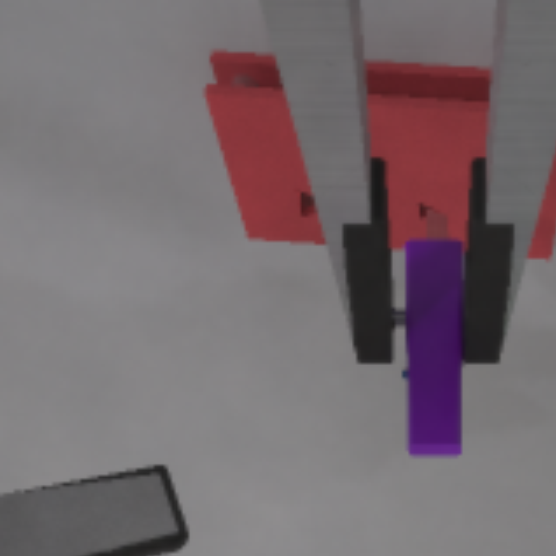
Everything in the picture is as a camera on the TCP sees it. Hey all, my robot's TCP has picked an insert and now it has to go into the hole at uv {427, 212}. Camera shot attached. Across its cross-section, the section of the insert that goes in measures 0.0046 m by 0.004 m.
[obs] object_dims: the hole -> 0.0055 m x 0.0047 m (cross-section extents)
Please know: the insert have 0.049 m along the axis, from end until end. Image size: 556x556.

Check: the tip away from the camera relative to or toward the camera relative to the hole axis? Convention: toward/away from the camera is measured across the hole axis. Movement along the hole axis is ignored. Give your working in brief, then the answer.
Tip at (434, 216), hole at (427, 212)
Gap along the axis ≈ 12.7 mm
Pushed straight in, it lands at (439, 159)
Its miss has a component of 53.6 px toward the camera
Scale that way ≈ 3.25 px/mm
Offset = 53.6 / 3.25 = 16.5 mm
Answer: Toward

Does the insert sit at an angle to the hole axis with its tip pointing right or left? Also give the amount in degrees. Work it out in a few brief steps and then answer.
Tip at (434, 216)
30 mm back along its center line: (434, 356)
If it were straight, that would be at (420, 358)
The difference has a component of 13.4 px right
At about 5.55 px/mm, that's 13.4 / 5.55 = 2.4 mm
Its tail end leans asin(2.4 / 30) = 5° that way, so its tip points left
Answer: Left, 5°

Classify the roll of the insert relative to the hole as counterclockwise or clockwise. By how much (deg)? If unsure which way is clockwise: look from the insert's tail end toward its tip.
Can't tell exactly from this view: somewhere between 42° clockwise and 16° counterclockwise. A closer look or another angle would help.

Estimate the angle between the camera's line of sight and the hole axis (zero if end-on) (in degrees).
54°

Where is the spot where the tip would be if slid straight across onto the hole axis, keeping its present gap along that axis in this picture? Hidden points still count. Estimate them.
(422, 265)
